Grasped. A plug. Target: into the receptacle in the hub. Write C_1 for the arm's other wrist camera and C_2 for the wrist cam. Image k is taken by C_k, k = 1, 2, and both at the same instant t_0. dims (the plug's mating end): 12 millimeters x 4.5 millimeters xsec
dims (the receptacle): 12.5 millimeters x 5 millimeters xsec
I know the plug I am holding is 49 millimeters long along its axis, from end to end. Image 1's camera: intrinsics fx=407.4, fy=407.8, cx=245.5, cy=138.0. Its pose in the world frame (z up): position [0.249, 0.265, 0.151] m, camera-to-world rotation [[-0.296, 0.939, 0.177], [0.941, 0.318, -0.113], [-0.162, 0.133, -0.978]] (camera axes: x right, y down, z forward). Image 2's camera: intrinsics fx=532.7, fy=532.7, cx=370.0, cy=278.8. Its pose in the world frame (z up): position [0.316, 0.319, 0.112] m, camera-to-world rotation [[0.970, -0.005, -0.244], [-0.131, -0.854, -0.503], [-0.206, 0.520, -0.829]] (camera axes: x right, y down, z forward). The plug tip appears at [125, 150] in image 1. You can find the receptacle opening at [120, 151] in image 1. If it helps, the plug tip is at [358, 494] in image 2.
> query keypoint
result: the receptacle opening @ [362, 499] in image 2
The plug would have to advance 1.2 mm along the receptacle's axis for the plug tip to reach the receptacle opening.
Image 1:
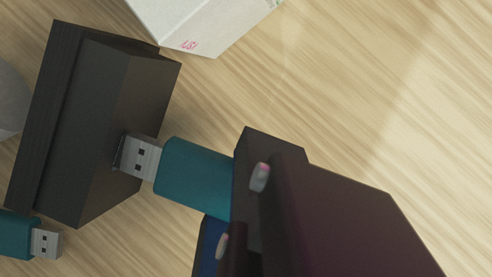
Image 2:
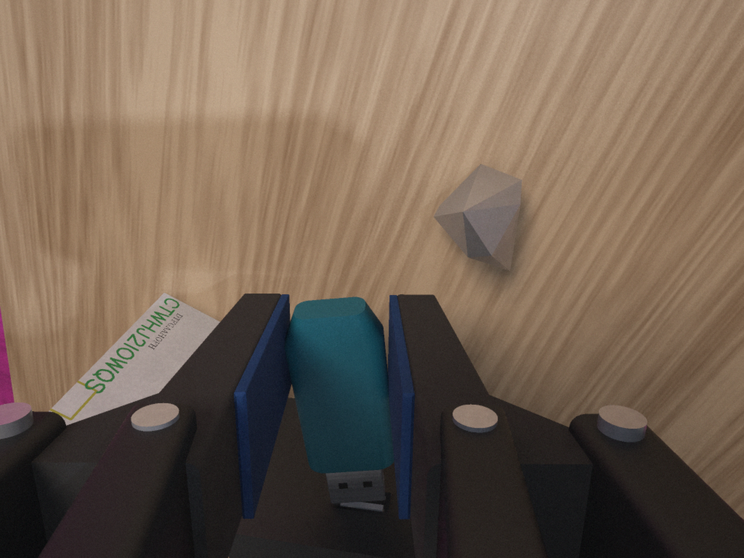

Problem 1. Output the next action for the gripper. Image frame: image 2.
Tilt the plug's rear end 2 deg closer to the camera, pivoting on its tip. Roll it 12 deg clockwise, as seen from its rear end. Shift the plug 0.7 mm right and 0.5 mm closer to the camera. Then guide it straight in.
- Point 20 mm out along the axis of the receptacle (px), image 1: [181, 177]
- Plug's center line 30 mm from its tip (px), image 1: [219, 186]
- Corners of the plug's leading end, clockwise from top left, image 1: [125, 134], [132, 129], [125, 164], [118, 170]
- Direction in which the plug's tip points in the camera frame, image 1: [-0.94, -0.35, 0.08]
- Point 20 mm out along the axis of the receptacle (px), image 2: [354, 436]
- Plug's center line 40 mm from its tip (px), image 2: [336, 349]
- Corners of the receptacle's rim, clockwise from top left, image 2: [338, 486], [391, 493], [387, 512], [332, 504]
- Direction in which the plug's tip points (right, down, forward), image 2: [0.09, 0.87, 0.49]
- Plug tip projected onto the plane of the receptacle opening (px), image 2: [358, 497]
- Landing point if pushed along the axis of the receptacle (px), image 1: [121, 148]
